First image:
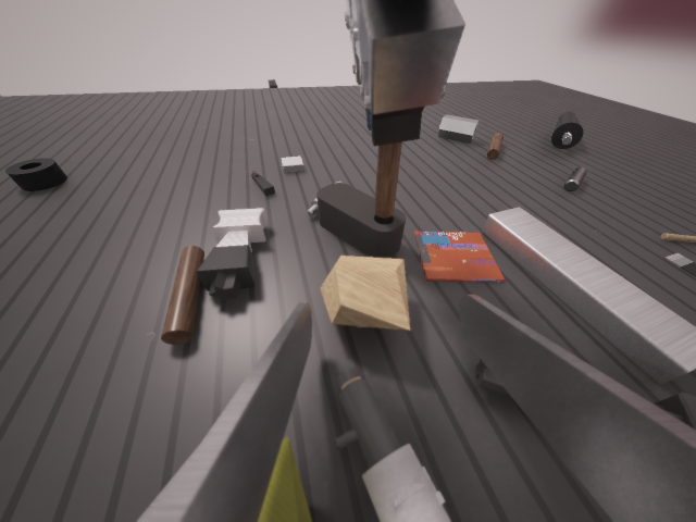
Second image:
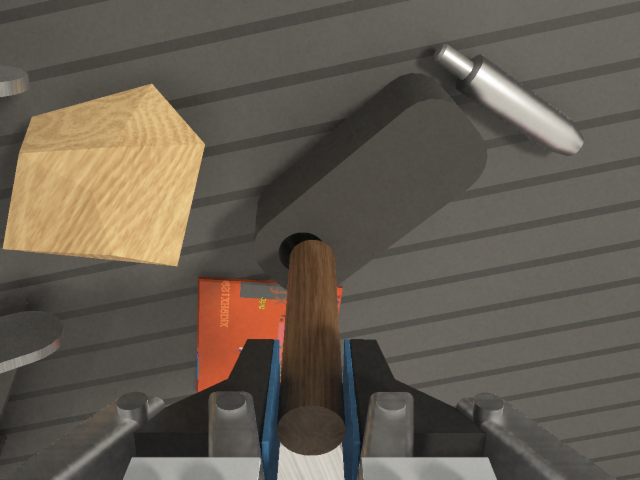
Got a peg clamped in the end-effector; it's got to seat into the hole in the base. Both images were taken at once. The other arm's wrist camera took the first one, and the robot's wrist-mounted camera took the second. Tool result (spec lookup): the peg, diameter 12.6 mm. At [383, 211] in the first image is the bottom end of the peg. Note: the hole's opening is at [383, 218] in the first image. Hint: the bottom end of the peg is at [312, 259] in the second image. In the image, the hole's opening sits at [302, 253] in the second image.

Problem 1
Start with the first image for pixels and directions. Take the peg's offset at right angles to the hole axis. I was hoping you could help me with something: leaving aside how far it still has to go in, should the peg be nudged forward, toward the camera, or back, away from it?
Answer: forward
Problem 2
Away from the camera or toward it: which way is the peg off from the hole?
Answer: away
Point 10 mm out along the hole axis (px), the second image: [303, 272]
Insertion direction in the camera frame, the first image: [-0.04, 0.72, 0.70]
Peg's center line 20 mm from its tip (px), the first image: [386, 185]
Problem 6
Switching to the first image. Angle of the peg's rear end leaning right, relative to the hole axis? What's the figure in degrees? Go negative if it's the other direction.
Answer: -1.3
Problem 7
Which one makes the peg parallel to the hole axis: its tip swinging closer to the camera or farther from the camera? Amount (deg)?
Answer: 2.9° closer
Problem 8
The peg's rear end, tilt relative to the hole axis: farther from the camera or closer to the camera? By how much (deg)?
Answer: 2.9° closer
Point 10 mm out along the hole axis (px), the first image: [385, 205]
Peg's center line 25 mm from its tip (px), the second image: [312, 312]
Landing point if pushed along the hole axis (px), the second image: [311, 253]
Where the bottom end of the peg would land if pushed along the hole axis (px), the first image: [383, 216]
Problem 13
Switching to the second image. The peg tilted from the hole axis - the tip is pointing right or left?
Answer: Right
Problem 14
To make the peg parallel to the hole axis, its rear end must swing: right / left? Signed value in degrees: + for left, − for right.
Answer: -2.4
